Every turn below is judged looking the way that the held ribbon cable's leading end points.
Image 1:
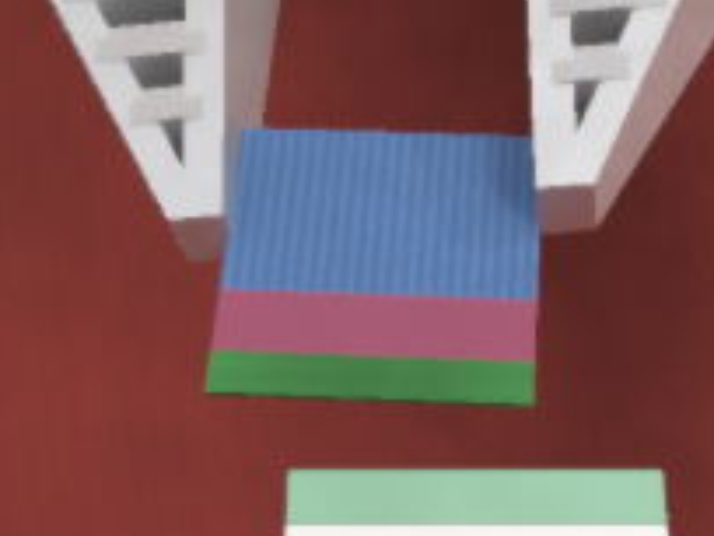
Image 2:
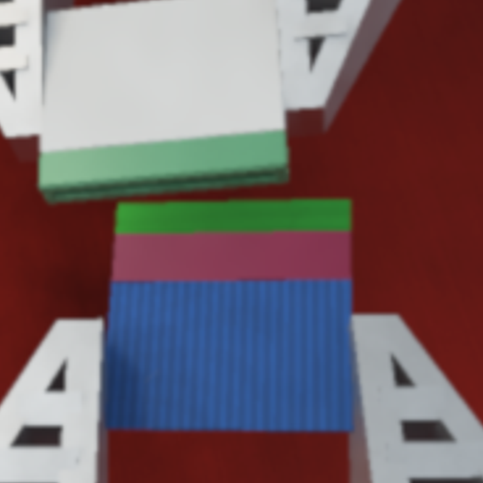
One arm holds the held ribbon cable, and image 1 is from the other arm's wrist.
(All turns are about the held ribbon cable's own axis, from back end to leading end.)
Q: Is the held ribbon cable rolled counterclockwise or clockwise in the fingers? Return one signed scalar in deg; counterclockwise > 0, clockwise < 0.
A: 6
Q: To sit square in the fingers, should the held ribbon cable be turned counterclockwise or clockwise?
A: clockwise
